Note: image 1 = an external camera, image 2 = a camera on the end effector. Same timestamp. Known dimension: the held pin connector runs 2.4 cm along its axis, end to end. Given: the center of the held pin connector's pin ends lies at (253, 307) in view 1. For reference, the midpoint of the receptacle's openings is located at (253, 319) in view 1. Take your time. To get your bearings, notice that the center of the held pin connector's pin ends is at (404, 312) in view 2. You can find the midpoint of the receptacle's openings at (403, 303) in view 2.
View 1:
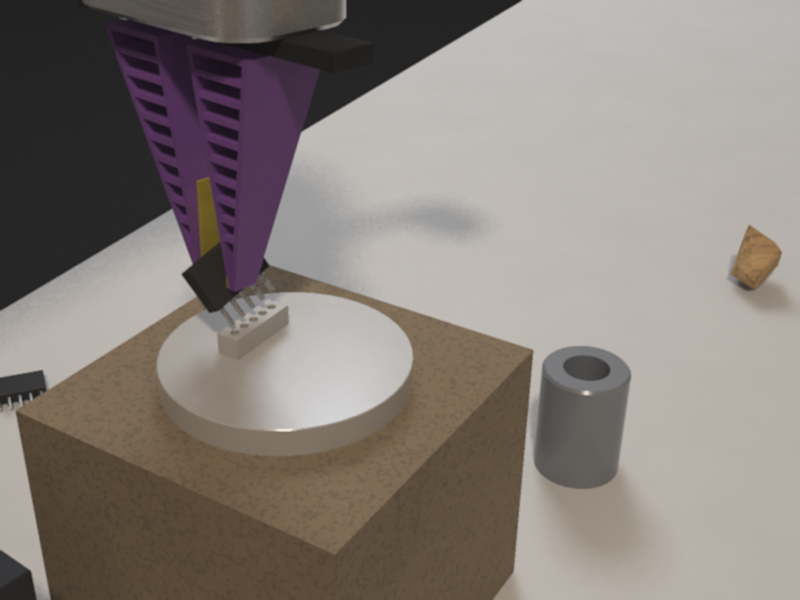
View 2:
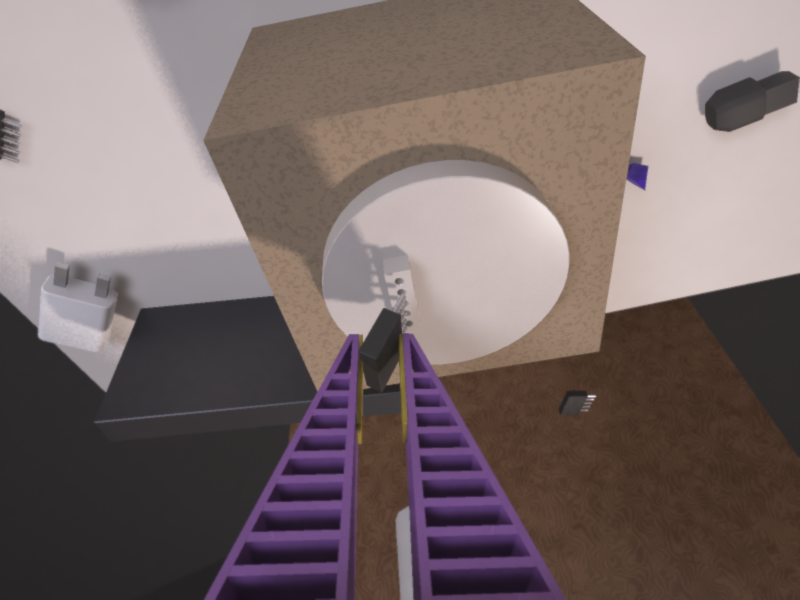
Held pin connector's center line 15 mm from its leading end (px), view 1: (228, 272)
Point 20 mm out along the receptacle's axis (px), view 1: (250, 268)
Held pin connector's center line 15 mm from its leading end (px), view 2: (384, 348)
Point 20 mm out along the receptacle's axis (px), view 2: (408, 347)
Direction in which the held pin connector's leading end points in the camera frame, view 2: [0.44, -0.77, 0.46]
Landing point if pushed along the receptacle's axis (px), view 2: (403, 303)
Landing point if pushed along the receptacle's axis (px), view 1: (253, 318)
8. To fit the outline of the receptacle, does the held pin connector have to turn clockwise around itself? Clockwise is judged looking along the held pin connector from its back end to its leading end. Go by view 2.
No
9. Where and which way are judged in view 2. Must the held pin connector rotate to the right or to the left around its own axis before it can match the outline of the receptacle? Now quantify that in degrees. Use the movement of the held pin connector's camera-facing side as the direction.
Left, 10 degrees
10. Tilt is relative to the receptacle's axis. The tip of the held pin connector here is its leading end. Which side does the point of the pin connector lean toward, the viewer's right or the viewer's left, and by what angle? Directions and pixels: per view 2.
The viewer's right, 31°
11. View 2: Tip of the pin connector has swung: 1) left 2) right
2
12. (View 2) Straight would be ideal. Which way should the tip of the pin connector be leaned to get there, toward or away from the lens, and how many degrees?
Away from the lens, 14°
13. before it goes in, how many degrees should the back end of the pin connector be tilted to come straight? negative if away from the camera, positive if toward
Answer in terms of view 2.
+14°
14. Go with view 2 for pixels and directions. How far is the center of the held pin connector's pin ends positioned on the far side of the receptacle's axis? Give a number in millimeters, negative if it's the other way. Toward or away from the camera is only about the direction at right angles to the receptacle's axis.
-0.3
